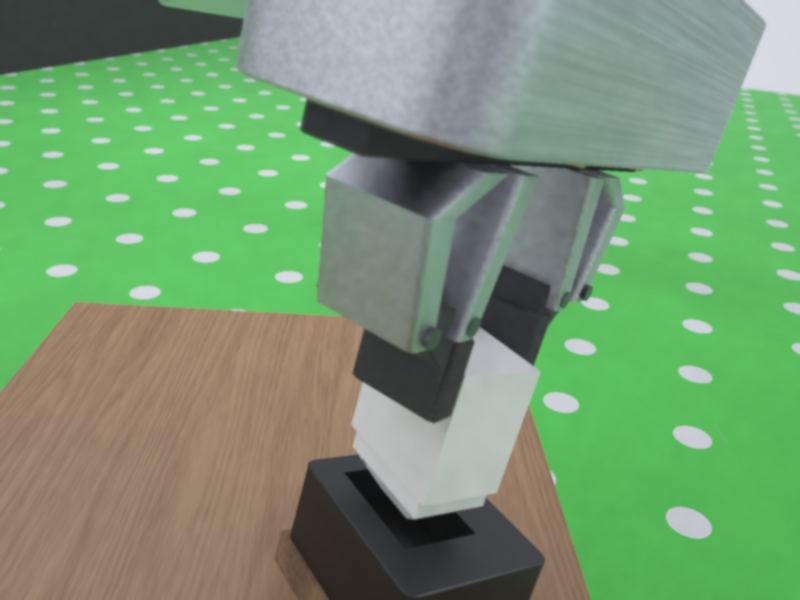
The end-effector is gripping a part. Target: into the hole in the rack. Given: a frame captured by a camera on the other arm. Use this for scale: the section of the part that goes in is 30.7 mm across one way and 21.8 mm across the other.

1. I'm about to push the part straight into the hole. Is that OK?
Yes. It's lined up and straight, so push it straight in.

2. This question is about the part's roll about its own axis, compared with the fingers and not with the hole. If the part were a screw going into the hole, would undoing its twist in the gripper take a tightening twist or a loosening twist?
It would take a loosening twist of 20 degrees.

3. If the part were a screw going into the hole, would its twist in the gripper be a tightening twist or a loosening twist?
It would be a tightening twist of 20 degrees.

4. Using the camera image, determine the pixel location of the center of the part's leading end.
[407, 500]

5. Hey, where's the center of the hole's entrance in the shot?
[408, 502]

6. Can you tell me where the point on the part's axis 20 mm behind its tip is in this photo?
[428, 436]

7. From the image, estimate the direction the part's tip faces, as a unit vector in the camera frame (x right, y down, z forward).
[-0.26, 0.91, 0.33]

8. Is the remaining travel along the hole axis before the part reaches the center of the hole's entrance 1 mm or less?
Yes

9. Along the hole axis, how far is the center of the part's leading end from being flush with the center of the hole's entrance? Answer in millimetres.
0.2 mm

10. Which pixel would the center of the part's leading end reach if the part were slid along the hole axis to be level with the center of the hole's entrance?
[407, 501]
